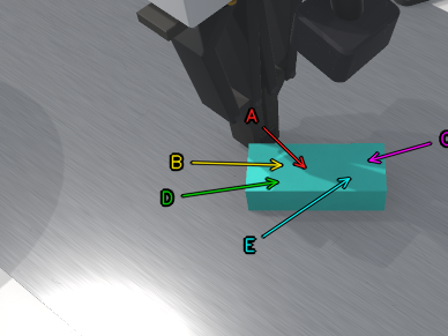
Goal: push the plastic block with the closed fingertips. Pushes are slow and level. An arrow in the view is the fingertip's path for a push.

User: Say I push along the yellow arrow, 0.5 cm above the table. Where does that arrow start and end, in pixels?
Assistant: From [192, 162] to [280, 165]

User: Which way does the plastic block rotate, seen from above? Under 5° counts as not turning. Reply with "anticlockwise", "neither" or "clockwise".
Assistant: clockwise
